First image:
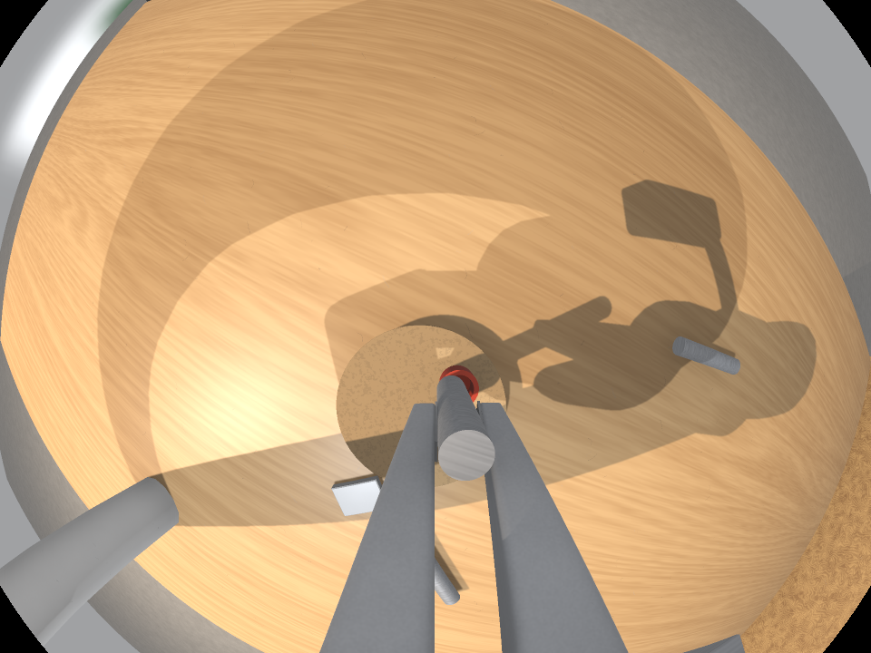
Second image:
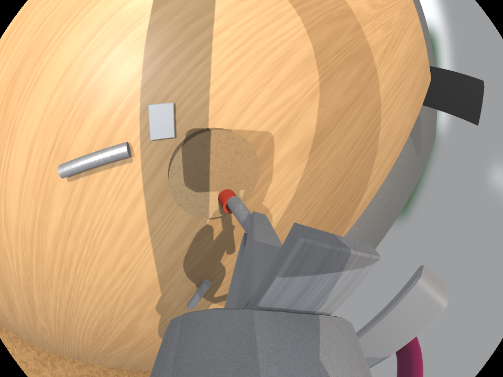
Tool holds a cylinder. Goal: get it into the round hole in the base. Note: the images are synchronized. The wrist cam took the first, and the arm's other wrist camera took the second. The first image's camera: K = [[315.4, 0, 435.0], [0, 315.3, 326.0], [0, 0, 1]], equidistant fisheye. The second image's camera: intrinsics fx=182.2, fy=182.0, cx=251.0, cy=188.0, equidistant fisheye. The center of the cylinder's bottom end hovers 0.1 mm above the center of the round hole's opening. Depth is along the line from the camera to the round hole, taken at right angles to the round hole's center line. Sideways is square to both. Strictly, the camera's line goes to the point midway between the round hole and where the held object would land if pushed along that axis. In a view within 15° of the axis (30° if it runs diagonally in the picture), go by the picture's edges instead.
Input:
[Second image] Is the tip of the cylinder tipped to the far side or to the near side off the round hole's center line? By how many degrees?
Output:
0°

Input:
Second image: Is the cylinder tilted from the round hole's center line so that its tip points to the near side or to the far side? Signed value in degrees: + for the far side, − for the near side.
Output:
0

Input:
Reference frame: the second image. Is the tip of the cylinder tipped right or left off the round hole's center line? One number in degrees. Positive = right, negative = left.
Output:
0

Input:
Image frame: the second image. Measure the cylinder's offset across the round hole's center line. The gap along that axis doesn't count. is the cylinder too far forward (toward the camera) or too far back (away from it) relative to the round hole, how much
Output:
too far forward, 2 mm
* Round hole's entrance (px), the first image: (459, 389)
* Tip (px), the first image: (451, 389)
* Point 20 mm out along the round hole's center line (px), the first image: (463, 400)
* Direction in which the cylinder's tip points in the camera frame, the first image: [0.00, -0.01, 1.00]
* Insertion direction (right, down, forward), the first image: [0.00, -0.01, 1.00]
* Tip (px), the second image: (233, 202)
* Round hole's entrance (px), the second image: (232, 205)
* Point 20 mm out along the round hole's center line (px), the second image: (241, 217)
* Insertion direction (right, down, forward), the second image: [-0.44, -0.43, 0.79]
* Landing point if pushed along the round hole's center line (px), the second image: (233, 202)
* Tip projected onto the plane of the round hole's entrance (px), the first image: (451, 389)

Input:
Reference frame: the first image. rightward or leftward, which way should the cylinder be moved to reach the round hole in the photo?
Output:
rightward

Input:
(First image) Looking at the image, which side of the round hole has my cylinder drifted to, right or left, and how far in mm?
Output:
Left, 4 mm
